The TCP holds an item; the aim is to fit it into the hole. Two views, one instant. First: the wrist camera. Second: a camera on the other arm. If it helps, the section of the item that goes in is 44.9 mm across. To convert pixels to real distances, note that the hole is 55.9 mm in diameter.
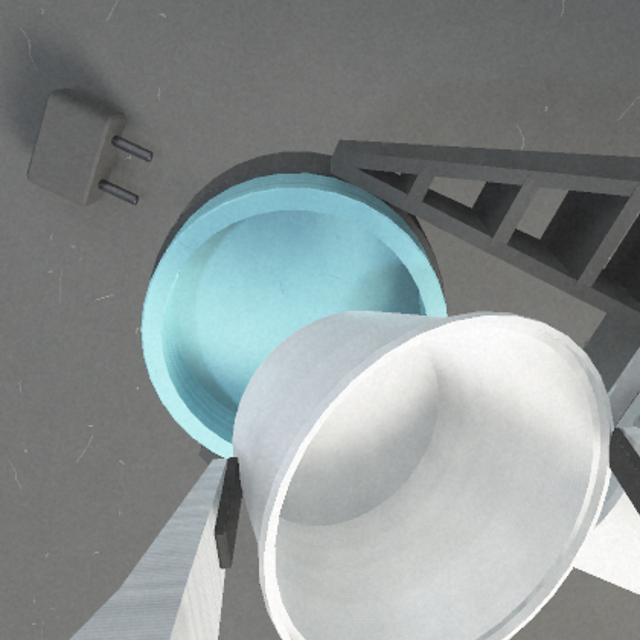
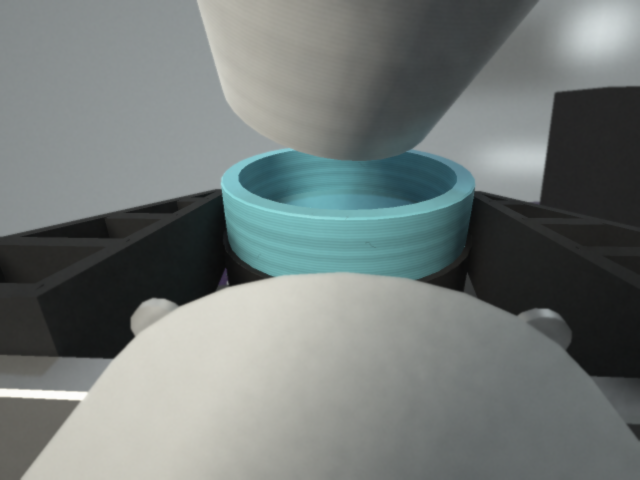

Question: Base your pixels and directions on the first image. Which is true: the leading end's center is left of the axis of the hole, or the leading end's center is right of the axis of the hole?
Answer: right
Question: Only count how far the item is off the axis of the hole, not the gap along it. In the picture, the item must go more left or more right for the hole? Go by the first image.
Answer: More left
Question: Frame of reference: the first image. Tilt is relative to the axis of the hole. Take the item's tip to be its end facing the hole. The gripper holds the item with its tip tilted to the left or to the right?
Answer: The tip is tilted to the left.
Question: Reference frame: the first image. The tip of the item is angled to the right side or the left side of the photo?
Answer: It is angled to the left side.
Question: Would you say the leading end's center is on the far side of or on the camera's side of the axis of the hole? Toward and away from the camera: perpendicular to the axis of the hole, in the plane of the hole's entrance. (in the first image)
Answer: far side
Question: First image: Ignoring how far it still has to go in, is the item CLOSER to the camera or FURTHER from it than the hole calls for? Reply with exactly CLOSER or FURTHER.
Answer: FURTHER
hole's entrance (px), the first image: x=294, y=343
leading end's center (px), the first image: x=342, y=424
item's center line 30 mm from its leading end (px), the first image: x=431, y=496
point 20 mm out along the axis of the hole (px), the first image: x=291, y=382
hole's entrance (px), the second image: x=345, y=170
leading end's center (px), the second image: x=330, y=90
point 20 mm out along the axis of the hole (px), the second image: x=347, y=89
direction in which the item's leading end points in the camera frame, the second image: [-0.17, 0.62, 0.77]
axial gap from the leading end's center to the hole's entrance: 20.8 mm
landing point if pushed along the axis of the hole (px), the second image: x=330, y=184
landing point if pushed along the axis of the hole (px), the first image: x=339, y=379
